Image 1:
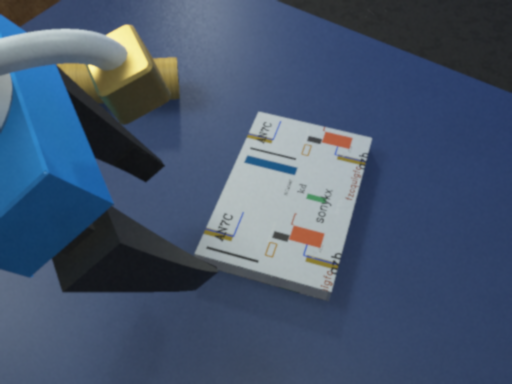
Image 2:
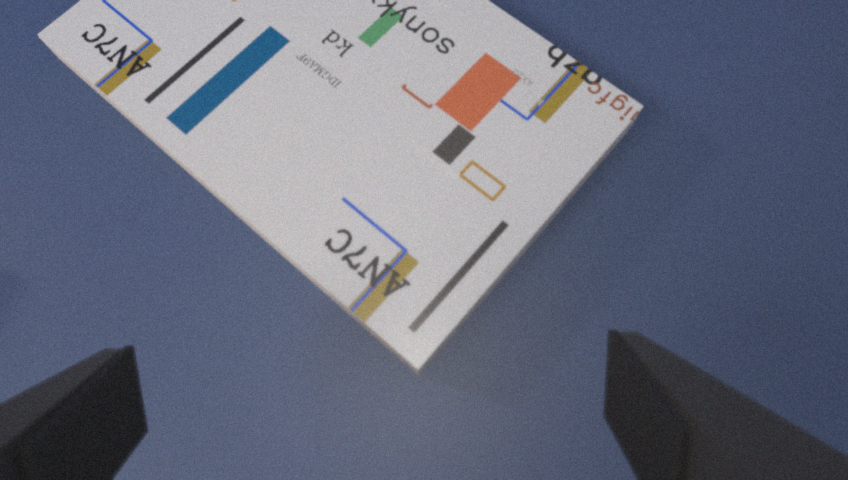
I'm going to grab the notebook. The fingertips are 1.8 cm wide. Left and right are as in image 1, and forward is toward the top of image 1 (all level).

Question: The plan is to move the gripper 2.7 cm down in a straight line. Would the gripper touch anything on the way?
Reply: No
